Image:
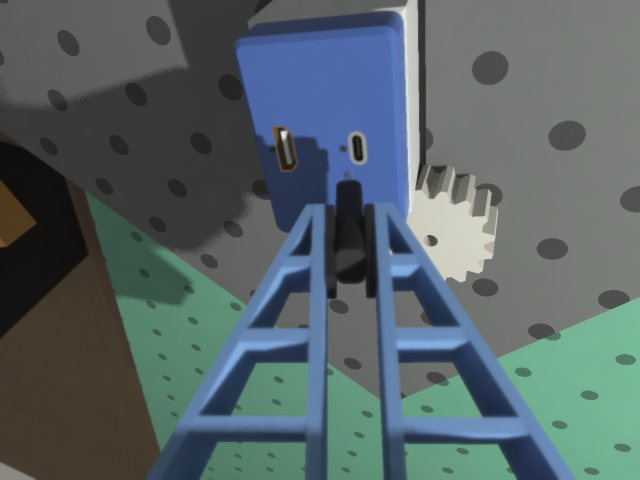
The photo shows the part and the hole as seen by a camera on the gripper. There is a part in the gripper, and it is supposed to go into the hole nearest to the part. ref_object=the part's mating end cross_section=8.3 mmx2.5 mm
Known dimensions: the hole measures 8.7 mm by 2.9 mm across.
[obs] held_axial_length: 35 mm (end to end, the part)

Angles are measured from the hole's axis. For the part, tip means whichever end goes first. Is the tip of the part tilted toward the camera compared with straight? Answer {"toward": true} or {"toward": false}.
{"toward": false}
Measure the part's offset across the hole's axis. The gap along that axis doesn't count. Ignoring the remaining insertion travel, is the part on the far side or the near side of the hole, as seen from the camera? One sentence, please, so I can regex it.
It is on the far side.
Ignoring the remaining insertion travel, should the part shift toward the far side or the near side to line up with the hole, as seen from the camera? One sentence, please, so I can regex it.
It should shift toward the near side.
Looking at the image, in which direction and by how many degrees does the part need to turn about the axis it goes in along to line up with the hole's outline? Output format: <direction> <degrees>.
counterclockwise 5
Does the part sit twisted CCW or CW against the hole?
It sits twisted 5° CW.
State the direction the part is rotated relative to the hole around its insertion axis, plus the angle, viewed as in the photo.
clockwise, 5°
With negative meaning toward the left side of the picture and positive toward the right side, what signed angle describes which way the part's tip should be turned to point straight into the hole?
+11°
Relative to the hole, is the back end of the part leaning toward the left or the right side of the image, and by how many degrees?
Toward the right side, 11 degrees
